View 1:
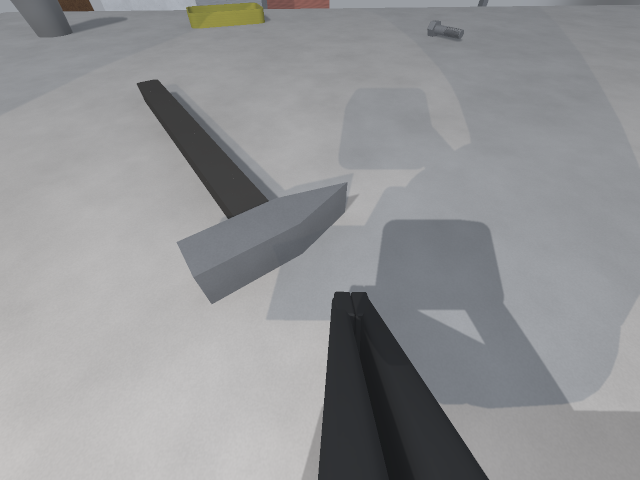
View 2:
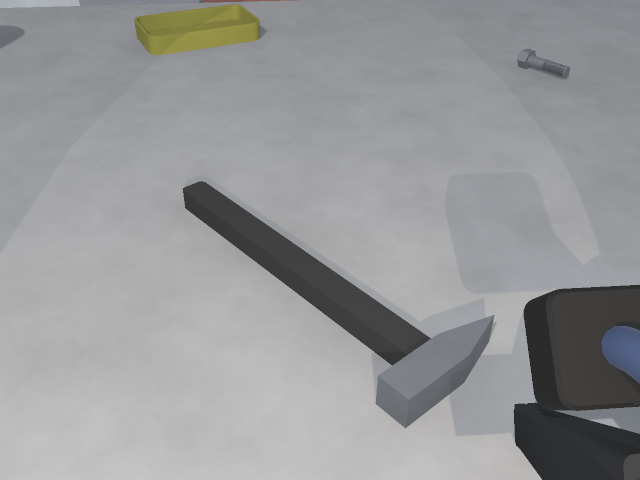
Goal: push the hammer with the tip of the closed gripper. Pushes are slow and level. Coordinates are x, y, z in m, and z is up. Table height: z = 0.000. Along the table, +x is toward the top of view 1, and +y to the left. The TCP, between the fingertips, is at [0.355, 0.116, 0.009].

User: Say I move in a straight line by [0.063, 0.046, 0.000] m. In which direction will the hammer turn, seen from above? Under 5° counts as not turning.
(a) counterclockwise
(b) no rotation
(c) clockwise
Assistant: a

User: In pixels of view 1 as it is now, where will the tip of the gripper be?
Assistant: [255, 206]

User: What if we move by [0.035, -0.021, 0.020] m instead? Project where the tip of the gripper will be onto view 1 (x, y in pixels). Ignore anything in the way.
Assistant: [398, 213]

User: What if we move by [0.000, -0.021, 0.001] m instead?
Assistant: [404, 316]

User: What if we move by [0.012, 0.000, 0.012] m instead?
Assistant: [349, 271]
